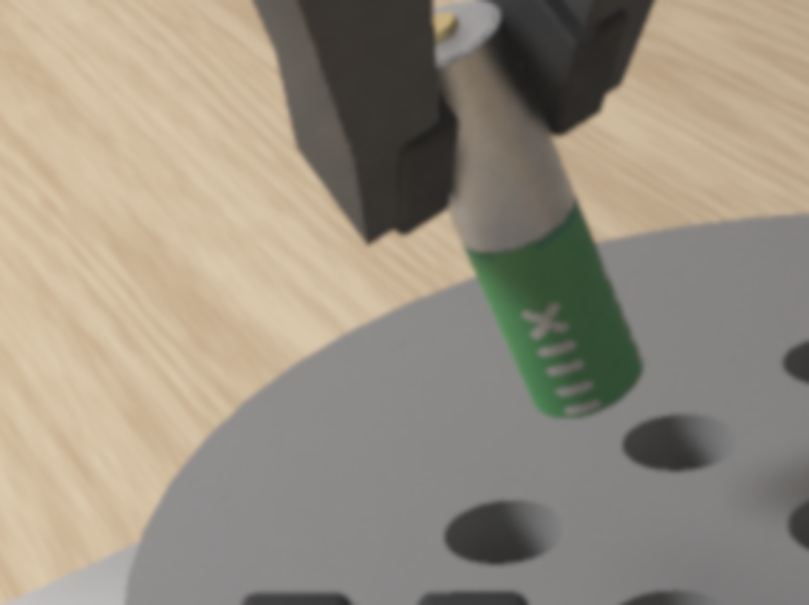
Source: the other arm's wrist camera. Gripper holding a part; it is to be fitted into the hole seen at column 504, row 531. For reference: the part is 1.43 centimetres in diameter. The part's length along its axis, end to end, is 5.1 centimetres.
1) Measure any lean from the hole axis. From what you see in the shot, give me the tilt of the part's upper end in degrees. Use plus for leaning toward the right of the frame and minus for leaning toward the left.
-16°
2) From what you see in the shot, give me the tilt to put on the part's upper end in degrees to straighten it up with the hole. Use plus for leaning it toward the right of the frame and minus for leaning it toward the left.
16°
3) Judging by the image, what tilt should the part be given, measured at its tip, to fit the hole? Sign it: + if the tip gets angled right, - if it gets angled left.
-16°
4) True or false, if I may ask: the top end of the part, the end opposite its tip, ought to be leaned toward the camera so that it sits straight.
False
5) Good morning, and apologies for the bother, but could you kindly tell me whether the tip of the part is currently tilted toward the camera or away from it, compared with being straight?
Away
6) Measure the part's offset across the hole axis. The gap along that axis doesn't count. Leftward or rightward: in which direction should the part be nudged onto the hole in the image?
Leftward
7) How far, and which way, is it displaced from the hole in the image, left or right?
12 mm right
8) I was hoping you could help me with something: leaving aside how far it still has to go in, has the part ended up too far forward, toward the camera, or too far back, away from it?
back
